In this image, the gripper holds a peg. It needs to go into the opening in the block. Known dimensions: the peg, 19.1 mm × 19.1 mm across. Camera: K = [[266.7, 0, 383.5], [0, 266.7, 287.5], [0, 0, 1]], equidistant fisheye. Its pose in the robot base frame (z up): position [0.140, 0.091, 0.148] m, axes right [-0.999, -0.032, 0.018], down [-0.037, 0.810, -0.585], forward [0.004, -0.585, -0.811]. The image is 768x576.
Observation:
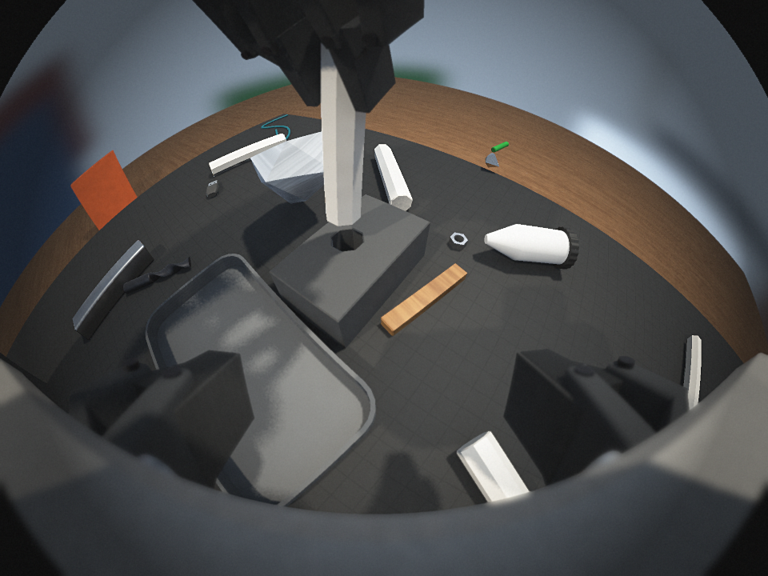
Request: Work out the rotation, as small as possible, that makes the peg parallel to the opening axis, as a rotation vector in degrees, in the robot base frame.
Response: [0, 4, 0]
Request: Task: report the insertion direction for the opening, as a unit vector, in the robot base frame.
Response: [0.00, 0.00, -1.00]
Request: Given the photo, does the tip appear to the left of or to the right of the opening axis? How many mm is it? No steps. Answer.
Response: Left, 1 mm
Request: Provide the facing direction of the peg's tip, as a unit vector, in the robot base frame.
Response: [0.07, 0.00, -1.00]
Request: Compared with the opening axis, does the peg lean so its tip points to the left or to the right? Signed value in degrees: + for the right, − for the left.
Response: -4
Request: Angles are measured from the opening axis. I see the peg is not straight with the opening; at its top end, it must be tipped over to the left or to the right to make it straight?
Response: It must be tipped to the left.
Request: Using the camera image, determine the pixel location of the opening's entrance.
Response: (347, 239)
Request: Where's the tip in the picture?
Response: (343, 215)
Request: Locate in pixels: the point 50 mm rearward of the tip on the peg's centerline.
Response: (342, 134)
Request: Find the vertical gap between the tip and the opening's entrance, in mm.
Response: 18 mm
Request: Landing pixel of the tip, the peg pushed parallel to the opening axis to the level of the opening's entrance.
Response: (345, 238)
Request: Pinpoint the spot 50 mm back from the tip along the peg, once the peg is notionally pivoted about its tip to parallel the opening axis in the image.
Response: (335, 134)
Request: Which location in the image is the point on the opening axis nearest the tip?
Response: (344, 216)
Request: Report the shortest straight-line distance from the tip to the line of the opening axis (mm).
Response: 1 mm
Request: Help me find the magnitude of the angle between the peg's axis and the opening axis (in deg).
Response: 4°
